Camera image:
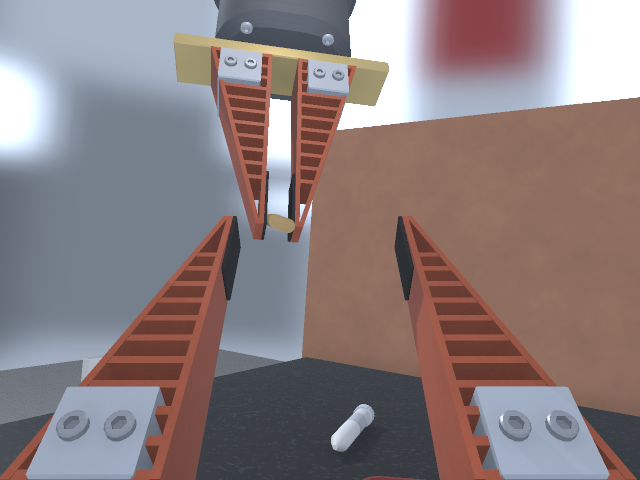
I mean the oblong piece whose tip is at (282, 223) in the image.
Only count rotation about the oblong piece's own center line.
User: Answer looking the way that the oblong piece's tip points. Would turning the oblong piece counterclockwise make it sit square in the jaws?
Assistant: No
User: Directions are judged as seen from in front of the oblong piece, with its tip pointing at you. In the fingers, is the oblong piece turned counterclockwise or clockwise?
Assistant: Clockwise
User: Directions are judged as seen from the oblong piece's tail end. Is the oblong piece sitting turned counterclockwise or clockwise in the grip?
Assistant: Counterclockwise
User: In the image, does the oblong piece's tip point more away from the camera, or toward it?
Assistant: Toward
